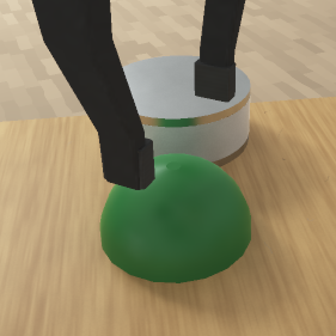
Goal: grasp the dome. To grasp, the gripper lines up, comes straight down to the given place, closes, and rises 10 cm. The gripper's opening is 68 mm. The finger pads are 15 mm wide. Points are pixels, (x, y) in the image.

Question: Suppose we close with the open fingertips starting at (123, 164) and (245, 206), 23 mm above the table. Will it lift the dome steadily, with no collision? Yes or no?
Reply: No
